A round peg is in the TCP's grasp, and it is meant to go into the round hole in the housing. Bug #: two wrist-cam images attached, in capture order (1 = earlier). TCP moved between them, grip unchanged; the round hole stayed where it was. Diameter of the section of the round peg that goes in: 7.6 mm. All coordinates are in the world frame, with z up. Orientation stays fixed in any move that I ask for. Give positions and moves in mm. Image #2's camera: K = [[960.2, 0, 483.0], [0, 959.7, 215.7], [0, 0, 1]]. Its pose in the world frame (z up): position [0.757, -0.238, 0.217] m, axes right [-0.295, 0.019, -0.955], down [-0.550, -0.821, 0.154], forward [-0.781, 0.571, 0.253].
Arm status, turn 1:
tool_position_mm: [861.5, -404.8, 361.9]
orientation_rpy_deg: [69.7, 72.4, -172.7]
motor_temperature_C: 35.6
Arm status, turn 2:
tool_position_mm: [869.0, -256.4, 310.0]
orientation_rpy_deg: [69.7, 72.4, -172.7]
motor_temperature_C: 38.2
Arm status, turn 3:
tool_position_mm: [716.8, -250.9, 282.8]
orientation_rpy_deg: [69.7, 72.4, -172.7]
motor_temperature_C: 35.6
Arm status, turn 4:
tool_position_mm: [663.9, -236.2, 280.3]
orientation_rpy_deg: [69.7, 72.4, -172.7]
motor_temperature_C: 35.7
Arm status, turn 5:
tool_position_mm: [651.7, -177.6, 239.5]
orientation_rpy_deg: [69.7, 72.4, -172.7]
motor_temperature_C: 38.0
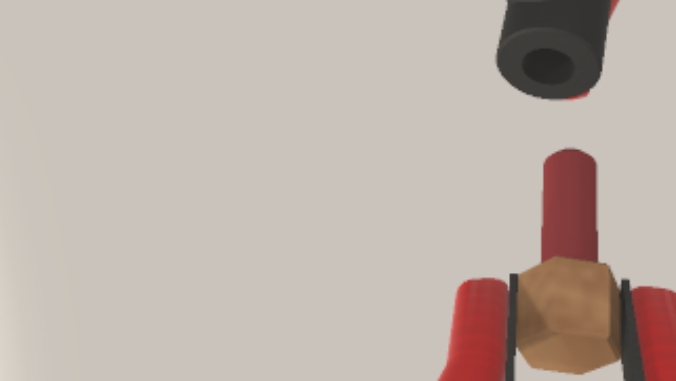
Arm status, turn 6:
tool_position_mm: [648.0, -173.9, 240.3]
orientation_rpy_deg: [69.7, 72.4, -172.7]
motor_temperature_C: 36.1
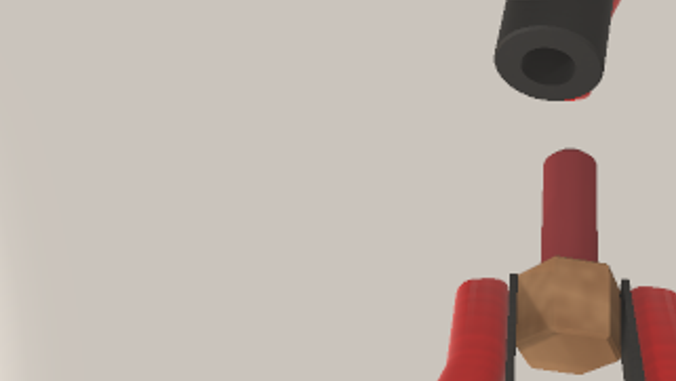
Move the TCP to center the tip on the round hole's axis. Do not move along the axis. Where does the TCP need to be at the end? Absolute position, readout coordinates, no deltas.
[658.8, -173.6, 242.0]

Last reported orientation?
[69.7, 72.4, -172.7]

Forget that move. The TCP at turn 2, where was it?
[869.0, -256.4, 310.0]
